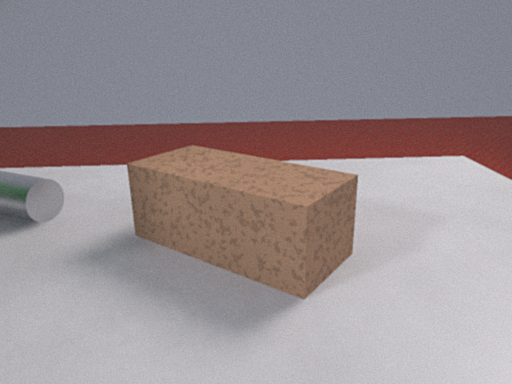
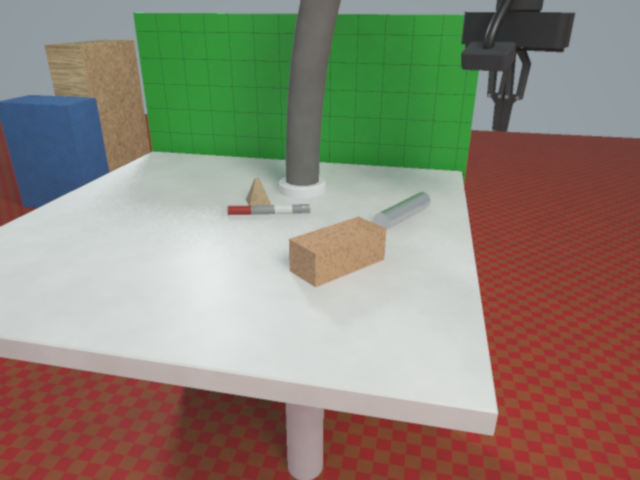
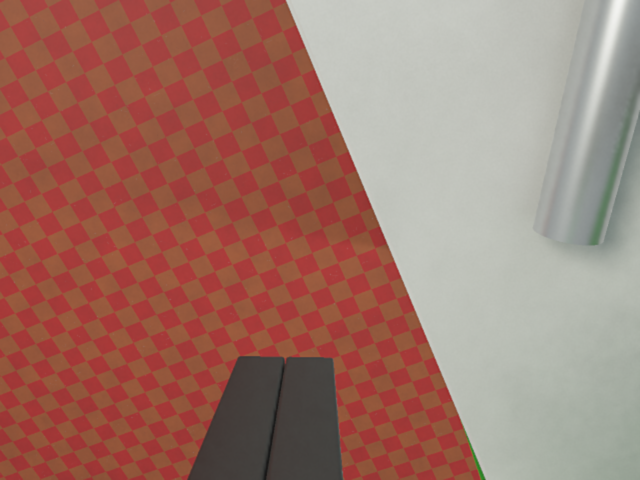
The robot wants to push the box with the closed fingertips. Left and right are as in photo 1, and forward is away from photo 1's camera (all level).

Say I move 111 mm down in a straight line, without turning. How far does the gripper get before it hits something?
All the way
